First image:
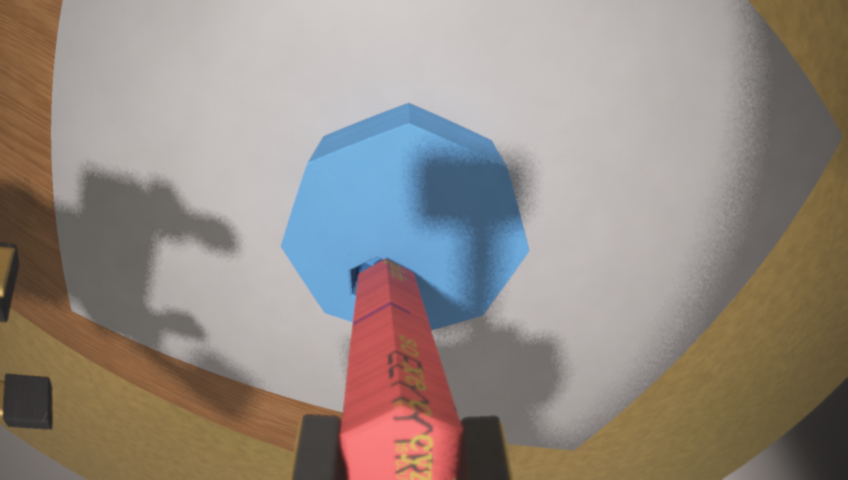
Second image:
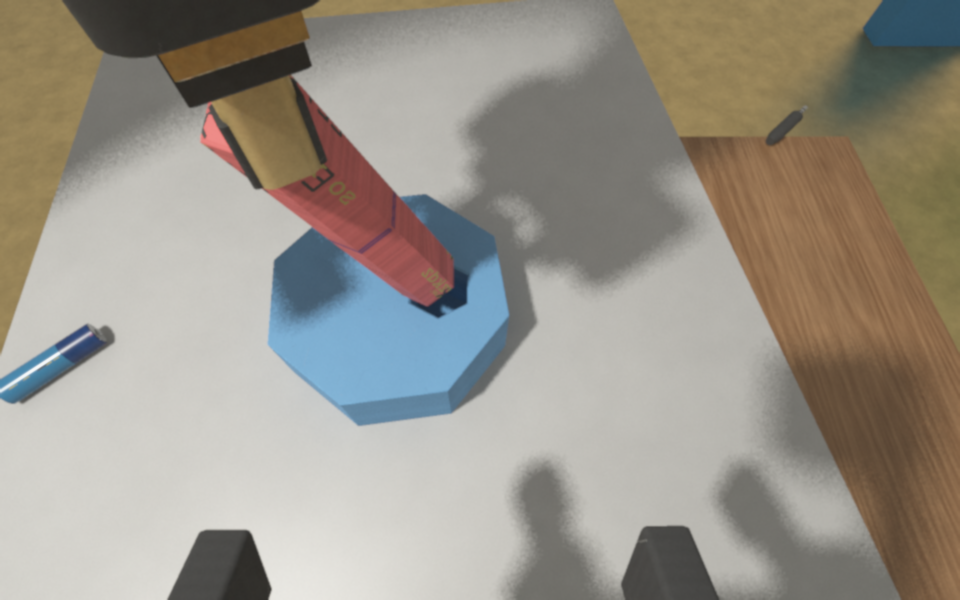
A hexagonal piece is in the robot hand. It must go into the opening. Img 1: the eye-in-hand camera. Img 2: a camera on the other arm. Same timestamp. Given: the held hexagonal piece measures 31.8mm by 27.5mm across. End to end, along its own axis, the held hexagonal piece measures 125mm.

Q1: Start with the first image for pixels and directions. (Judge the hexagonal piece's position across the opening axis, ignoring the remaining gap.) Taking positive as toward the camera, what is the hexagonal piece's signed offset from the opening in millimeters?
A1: +3.4 mm
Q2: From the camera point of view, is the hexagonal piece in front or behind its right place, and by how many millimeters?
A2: In front, 3.4 mm
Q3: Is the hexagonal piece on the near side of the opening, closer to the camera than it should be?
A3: Yes
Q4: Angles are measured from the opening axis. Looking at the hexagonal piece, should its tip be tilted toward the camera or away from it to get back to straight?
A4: toward
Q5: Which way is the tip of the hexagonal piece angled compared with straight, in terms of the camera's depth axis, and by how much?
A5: Away from the camera, 20°
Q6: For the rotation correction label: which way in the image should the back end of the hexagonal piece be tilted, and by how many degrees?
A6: Left, 2°
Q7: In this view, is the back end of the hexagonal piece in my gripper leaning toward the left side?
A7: No
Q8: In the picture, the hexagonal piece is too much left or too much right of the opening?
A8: Too much right
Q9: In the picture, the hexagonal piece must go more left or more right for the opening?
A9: More left
